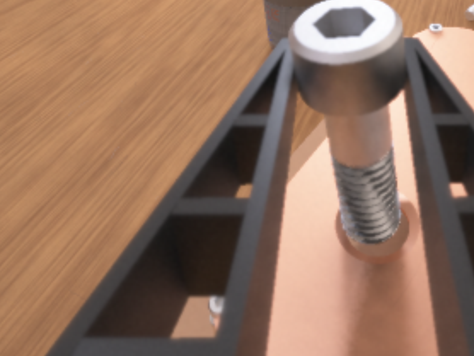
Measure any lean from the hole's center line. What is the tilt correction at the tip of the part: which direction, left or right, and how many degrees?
Left, 4°

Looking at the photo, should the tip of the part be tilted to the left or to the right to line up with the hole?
To the left.

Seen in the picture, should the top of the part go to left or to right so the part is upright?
right

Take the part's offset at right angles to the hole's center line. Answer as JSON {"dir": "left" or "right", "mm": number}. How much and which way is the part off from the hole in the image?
{"dir": "left", "mm": 1}
